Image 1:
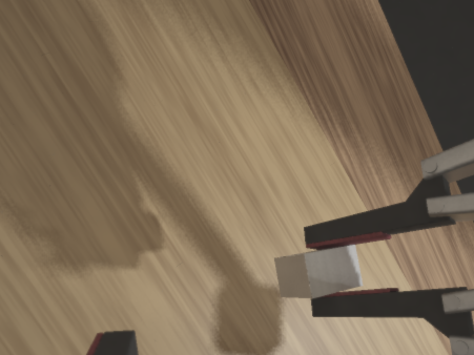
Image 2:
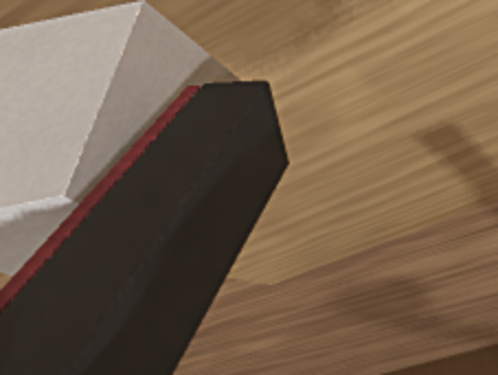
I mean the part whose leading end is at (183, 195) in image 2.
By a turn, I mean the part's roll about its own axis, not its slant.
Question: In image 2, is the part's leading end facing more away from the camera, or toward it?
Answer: Away

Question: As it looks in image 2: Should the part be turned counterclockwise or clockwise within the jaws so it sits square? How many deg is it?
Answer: Clockwise, 4°
